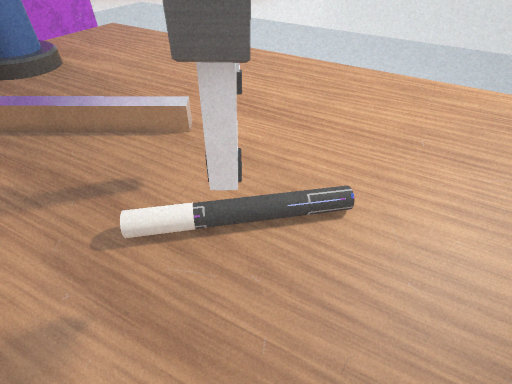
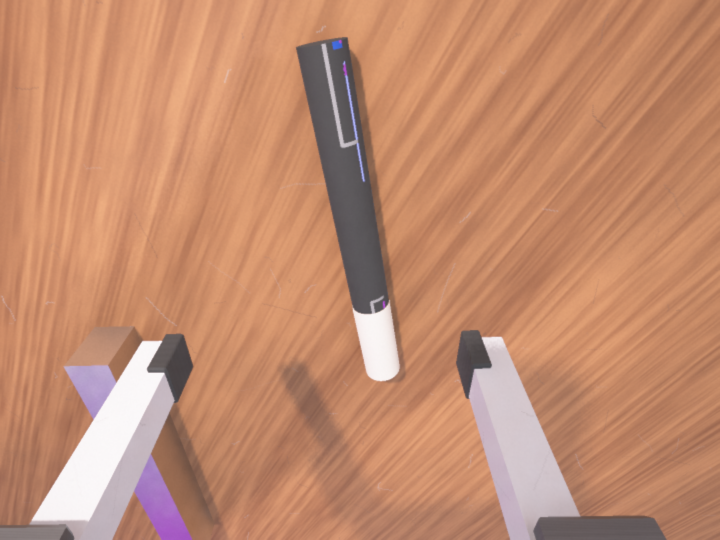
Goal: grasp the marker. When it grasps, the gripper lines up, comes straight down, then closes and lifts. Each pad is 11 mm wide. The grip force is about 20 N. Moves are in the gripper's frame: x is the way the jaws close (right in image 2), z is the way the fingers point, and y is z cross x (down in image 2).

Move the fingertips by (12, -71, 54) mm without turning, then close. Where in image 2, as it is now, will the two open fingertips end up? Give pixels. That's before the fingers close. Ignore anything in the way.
(233, 61) and (487, 60)

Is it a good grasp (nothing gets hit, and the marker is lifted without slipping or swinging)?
Yes.
